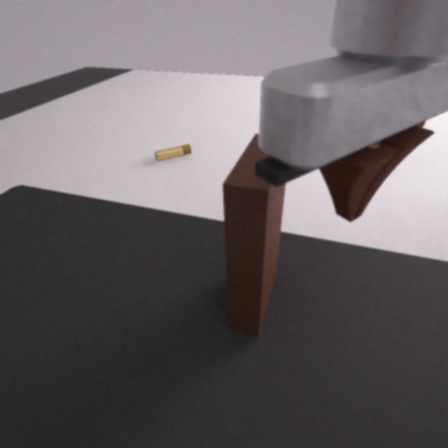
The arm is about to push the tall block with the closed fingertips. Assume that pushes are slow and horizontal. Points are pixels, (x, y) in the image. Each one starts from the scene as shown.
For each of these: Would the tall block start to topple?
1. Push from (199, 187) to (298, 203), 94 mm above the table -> Yes
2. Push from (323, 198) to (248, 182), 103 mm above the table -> Yes
